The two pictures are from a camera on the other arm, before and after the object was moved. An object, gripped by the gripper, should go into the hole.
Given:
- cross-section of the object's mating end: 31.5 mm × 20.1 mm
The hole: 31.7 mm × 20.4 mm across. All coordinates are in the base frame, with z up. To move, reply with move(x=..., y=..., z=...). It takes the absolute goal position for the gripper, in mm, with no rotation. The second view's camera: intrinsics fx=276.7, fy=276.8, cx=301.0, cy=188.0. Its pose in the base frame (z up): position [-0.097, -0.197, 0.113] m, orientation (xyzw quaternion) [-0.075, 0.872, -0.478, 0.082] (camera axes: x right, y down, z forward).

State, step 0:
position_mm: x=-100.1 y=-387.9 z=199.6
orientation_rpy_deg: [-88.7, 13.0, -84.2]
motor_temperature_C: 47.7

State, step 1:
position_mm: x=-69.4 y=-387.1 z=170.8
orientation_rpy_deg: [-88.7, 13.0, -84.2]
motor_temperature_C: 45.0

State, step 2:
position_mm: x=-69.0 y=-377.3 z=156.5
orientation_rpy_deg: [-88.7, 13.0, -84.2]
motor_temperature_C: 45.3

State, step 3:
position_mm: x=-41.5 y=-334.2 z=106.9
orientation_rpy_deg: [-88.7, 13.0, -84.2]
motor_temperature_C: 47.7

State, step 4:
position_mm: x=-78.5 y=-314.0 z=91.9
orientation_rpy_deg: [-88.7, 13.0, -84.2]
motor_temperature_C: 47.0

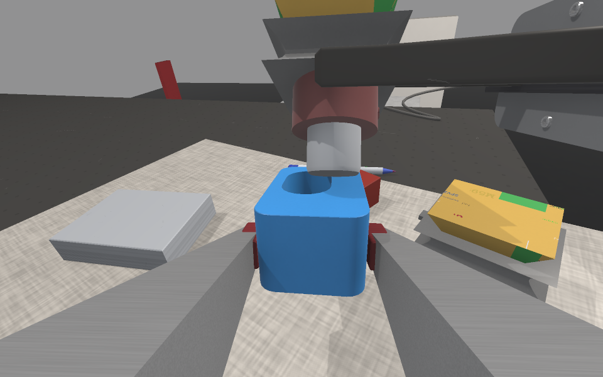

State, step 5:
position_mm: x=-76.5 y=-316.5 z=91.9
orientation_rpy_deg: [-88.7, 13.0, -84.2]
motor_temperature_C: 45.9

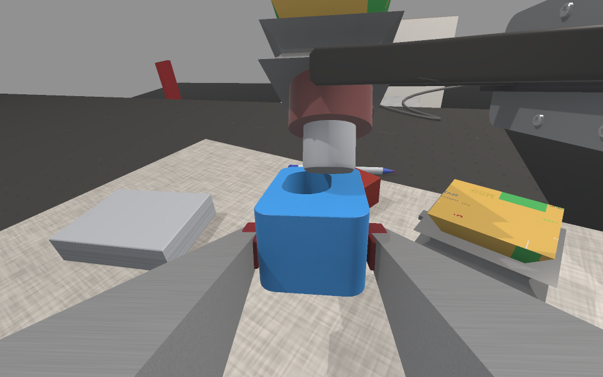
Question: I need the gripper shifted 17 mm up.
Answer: move(x=-76.5, y=-316.5, z=108.9)
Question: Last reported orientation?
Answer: [-88.7, 13.0, -84.2]
